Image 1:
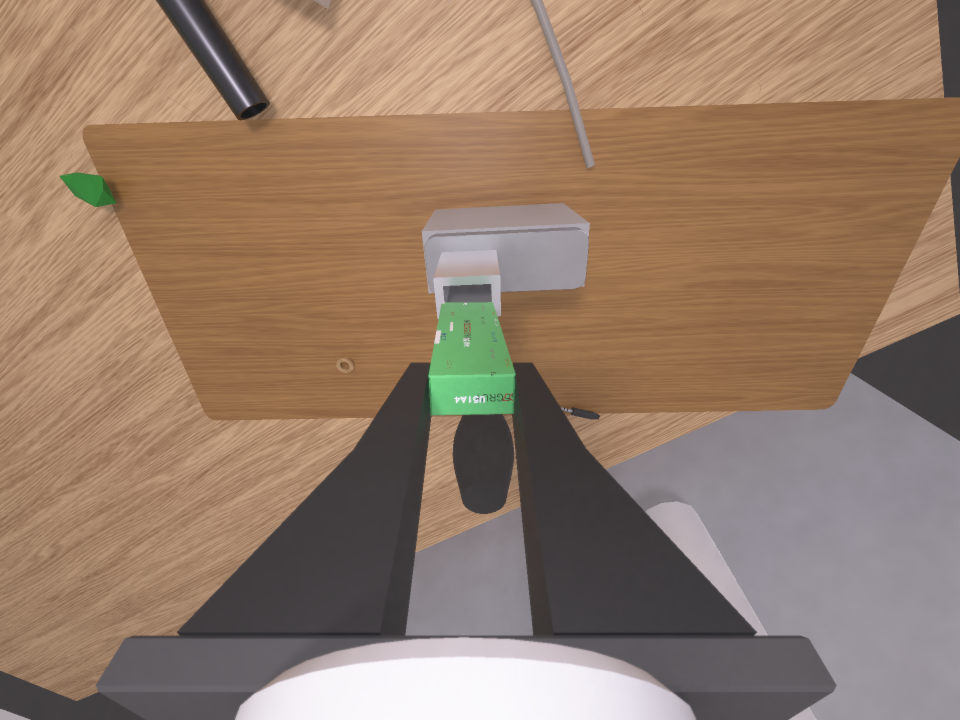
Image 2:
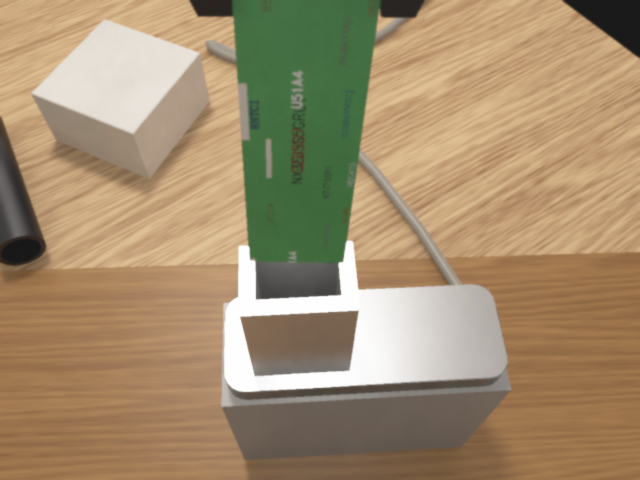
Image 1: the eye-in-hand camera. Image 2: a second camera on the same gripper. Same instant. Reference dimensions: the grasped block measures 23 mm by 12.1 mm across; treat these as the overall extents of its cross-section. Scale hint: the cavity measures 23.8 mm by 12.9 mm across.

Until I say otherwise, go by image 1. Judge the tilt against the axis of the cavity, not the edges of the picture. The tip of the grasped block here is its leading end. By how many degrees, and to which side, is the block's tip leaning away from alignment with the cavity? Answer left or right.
2.0 degrees, left
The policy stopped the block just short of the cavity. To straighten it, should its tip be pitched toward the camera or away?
Its tip should be pitched toward the camera.
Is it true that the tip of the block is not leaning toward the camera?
Yes
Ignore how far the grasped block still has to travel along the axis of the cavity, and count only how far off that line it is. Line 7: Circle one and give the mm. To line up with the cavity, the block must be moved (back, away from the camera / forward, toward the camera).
Forward, toward the camera, 1 mm
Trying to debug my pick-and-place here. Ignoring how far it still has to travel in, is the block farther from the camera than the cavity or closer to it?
Farther
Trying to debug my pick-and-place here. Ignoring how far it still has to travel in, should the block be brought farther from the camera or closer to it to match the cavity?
Closer
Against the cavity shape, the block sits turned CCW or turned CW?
CW
